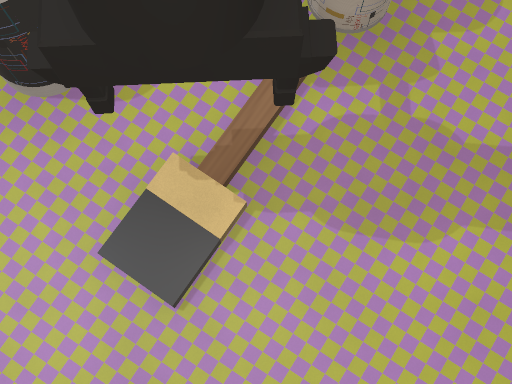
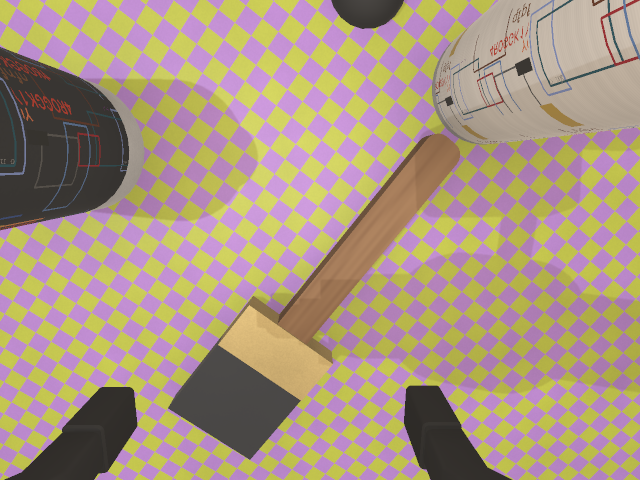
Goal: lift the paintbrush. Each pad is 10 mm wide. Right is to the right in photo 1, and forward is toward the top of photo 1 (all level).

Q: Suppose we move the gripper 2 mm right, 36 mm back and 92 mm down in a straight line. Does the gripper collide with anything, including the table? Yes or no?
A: Yes
